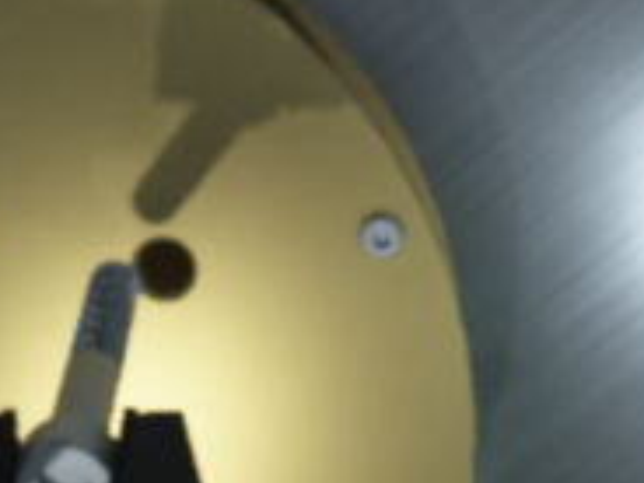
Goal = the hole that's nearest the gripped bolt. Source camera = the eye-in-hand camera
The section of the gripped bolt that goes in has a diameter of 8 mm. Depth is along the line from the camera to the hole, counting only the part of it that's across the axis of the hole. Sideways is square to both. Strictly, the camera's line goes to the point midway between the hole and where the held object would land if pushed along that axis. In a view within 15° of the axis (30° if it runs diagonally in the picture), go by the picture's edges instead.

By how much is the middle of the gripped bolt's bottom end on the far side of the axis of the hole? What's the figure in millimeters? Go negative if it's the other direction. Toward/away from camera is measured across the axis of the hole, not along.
-0.2

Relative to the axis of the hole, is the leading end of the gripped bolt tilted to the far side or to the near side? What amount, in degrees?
5° to the near side

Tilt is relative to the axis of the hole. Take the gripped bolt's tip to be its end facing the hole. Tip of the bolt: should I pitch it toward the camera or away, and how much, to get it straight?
Away, 5°

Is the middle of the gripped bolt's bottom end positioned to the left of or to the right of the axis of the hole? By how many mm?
5.6 mm left

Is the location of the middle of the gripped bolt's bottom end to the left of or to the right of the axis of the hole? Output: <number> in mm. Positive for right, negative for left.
-5.6

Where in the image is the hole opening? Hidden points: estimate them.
[163, 269]

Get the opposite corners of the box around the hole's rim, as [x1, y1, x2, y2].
[136, 242, 191, 297]

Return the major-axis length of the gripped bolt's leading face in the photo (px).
51

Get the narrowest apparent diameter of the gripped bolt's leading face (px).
45

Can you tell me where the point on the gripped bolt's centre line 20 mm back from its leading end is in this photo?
[97, 352]

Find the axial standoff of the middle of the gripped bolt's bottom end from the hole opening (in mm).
15.2

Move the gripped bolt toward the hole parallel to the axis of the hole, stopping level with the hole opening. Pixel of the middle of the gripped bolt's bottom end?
[135, 251]

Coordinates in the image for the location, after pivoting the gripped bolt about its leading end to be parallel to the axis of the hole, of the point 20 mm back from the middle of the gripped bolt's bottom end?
[83, 331]
